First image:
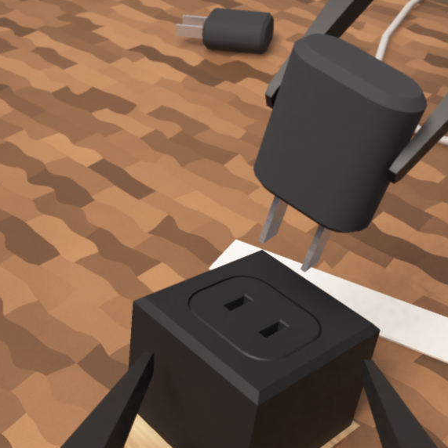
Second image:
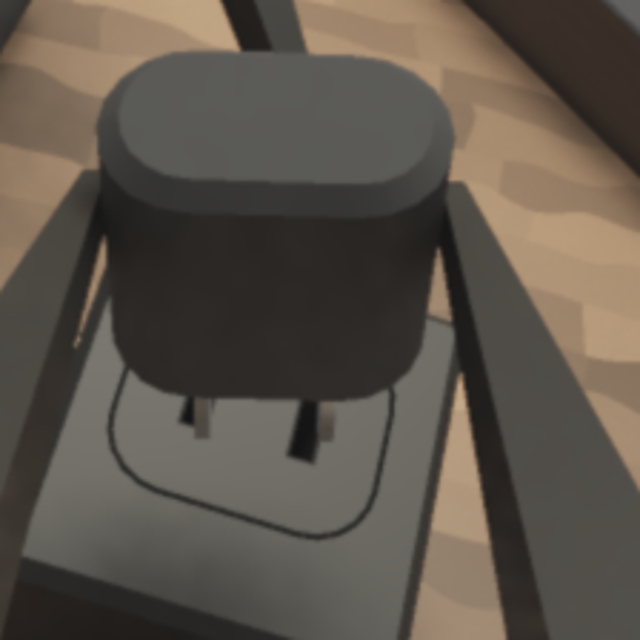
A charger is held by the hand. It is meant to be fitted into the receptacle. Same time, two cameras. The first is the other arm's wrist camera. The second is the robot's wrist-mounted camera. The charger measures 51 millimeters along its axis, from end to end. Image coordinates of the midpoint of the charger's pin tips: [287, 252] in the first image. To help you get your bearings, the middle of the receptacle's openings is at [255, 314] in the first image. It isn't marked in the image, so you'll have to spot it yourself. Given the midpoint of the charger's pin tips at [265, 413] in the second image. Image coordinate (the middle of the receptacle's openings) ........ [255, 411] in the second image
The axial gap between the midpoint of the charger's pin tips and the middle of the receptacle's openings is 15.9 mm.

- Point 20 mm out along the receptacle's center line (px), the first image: [267, 247]
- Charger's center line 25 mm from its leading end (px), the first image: [321, 169]
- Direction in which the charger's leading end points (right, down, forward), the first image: [-0.31, 0.74, 0.60]
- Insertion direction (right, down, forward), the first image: [-0.18, 0.84, 0.51]
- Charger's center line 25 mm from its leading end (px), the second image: [270, 284]
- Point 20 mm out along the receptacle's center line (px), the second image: [291, 328]
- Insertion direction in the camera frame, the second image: [-0.24, 0.65, 0.72]
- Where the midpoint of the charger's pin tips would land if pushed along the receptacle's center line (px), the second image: [237, 476]
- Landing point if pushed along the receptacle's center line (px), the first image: [277, 304]

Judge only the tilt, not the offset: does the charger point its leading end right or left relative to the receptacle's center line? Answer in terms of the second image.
Right

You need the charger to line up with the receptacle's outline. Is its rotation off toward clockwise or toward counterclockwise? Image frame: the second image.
It's off toward counterclockwise.

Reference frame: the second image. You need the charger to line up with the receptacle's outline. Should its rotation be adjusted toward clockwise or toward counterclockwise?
It should be adjusted toward clockwise.

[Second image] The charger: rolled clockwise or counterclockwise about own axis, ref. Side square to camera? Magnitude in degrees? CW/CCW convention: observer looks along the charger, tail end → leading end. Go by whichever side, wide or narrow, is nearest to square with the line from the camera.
0.0°

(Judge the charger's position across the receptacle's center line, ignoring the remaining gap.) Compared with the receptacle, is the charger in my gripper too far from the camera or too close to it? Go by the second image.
It's too close to the camera.

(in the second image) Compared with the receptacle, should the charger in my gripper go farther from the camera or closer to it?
It should go farther from the camera.
